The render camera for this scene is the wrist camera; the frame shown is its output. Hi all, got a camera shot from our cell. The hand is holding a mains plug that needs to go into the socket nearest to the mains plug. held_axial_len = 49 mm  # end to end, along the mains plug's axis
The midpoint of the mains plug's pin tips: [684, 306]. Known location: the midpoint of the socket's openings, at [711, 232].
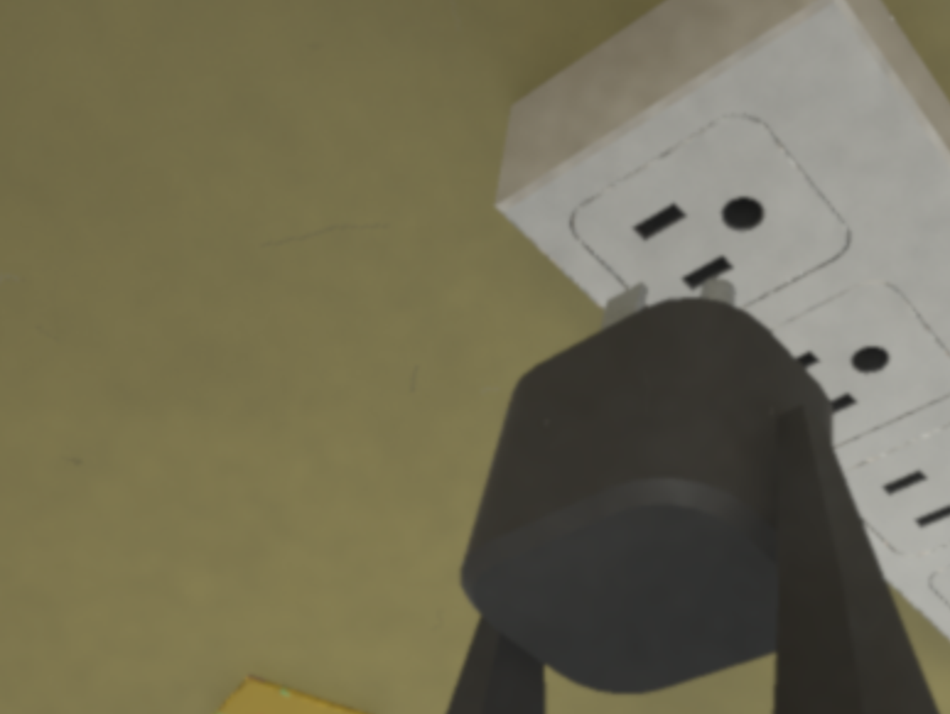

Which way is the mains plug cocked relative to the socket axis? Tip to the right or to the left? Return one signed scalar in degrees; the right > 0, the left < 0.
7
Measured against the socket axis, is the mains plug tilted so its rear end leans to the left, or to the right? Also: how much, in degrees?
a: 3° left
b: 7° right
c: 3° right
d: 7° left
d
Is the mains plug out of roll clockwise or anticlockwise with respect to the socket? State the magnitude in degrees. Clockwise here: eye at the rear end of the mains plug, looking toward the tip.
2° anticlockwise
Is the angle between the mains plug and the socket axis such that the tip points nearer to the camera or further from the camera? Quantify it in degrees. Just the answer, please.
1° further
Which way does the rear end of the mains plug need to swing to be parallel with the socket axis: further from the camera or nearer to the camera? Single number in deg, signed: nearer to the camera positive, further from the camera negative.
-1
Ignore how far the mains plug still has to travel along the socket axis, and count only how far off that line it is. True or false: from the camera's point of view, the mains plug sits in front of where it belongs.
True
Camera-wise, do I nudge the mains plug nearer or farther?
farther
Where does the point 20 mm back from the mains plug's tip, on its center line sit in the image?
[669, 411]
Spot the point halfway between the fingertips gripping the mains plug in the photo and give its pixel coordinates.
[651, 493]
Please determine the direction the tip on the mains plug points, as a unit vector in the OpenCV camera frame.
[0.12, -0.66, 0.74]
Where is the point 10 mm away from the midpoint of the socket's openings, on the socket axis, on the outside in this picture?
[713, 275]
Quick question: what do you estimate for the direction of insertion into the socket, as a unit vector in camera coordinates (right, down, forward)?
[0.00, -0.67, 0.74]
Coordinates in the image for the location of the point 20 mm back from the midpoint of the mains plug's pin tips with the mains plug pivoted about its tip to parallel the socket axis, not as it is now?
[688, 413]
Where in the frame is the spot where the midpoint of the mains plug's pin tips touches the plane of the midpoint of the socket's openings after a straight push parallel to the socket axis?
[682, 220]
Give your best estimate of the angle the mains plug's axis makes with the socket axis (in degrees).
7
